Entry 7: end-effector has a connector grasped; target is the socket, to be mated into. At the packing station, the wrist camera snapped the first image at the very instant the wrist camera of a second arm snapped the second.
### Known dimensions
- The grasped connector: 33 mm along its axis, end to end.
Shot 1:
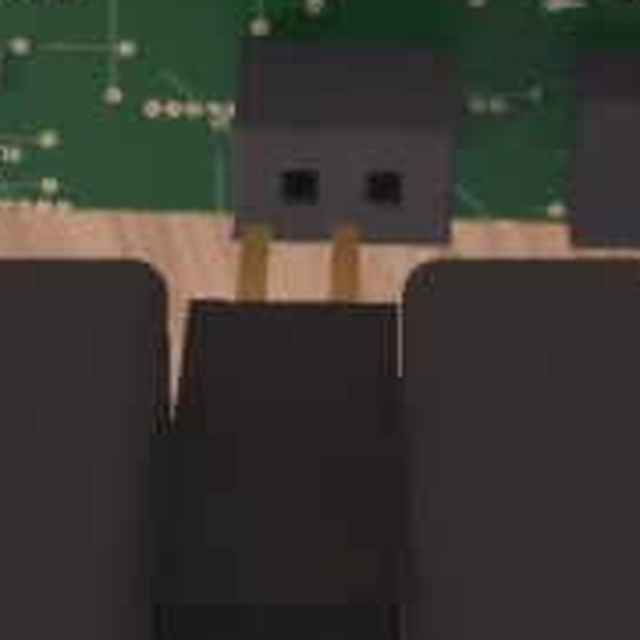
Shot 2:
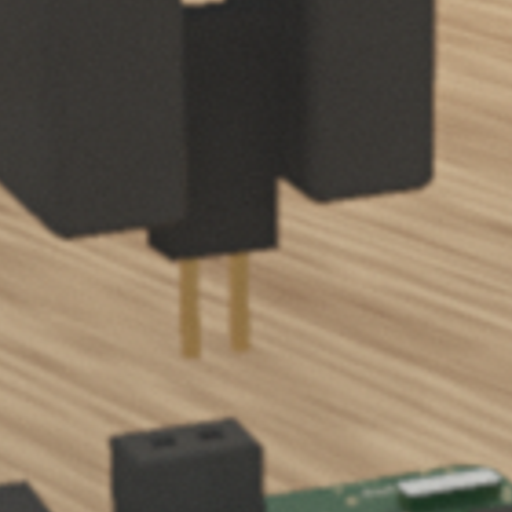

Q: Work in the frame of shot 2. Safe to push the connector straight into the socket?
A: No. Tilt the connector's tail end 2.8° closer to the camera, pivoting on its tip. Move the connector 3 mm left and 1 mm farther from the camera. Then push it straight in.
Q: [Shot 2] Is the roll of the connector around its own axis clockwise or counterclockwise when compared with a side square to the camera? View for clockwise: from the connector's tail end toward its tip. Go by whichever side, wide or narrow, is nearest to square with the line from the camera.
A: Counterclockwise
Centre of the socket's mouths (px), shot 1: [343, 189]
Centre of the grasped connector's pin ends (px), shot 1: [301, 235]
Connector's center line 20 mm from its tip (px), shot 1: [287, 461]
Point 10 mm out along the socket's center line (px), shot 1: [342, 278]
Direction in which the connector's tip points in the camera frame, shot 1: [0.03, -0.50, 0.87]
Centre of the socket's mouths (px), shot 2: [186, 438]
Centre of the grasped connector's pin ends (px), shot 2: [215, 353]
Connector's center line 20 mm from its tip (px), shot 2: [211, 148]
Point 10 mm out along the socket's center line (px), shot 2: [183, 342]
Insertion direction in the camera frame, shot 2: [0.01, 0.92, 0.39]
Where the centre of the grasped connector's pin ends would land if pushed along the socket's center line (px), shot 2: [217, 442]
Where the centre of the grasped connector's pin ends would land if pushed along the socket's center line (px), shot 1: [304, 154]
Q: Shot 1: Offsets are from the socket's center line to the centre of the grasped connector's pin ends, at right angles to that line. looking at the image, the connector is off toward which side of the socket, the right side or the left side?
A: the left side
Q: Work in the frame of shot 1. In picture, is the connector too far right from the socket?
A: No
